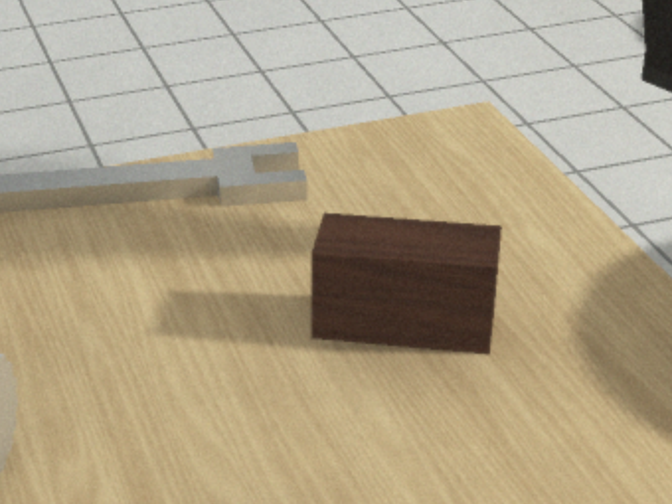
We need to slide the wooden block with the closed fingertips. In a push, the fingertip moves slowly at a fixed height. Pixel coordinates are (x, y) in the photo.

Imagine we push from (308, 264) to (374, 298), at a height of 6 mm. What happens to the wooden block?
It slides, and turns counterclockwise by about 10° (seen from above).
